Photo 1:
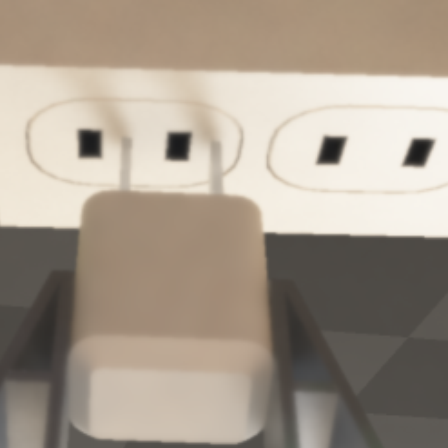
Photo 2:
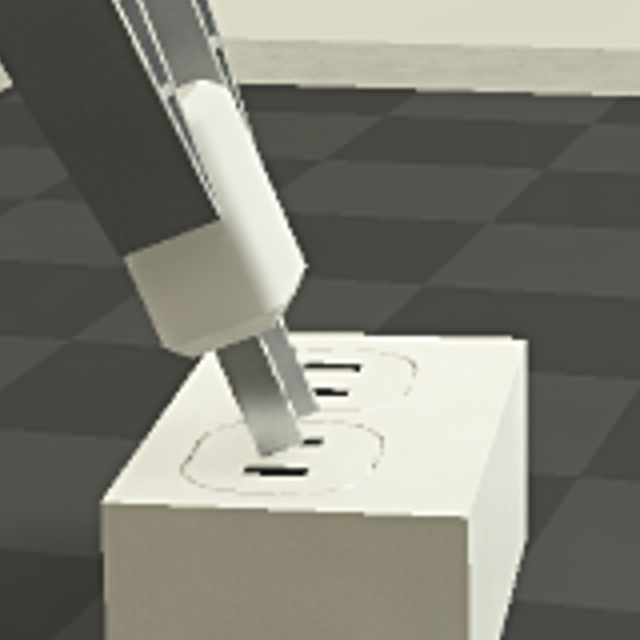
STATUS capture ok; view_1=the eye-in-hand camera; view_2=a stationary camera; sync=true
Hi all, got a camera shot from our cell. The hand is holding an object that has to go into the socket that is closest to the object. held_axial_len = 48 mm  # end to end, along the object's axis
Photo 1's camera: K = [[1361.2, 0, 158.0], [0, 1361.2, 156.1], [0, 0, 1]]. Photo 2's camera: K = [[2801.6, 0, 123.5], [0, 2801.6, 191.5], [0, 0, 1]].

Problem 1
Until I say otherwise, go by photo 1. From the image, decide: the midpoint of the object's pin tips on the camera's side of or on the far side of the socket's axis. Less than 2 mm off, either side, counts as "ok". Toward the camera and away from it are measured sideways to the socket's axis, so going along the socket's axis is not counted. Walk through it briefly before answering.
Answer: Photo 1: tip at [170, 155], socket at [134, 145]
Photo 2: tip at [292, 433], socket at [283, 455]
Let g be the gap along the axis, d the offset away from photo 1's camera, and s the offset to the right in photo 1
s ≈ 5.3 mm
In photo 1 it looks 1.3 mm out along the axis: 0.86 g + 0.51 d - 0.01 s = 1.3
In photo 2 it looks 1.1 mm across the axis (right is positive): 0.99 d + 0.15 s = 1.1
Solving: g = 1.4 mm, d = 0.3 mm
So: ok
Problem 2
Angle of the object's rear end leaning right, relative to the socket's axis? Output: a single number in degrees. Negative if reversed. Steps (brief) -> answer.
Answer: Tip at [170, 155]
30 mm back along its center line: [169, 300]
If it were straight, that would be at [170, 350]
The difference has a component of 1.8 px left
At about 7.71 px/mm, that's 1.8 / 7.71 = 0.2 mm
Its rear end leans asin(0.2 / 30) = 0° that way
So: 0
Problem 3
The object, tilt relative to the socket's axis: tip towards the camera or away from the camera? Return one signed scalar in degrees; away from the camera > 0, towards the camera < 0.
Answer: 22
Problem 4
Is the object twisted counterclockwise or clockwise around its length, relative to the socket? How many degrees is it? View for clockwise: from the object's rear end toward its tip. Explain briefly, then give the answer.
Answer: Across its tip, its midline runs from [121, 152] to [219, 157]
Matched to the socket, that would run from [121, 152] to [219, 157]
So it's rolled about 0°
So: 0°
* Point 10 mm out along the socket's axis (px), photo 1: [133, 206]
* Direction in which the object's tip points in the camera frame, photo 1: [0.01, -0.62, 0.79]
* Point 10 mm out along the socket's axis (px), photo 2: [282, 382]
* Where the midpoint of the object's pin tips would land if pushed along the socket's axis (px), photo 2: [292, 443]
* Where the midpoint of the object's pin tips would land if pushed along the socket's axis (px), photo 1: [170, 147]
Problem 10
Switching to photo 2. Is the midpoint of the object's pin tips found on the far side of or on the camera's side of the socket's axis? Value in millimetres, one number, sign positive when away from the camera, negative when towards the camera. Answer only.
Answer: 5.2
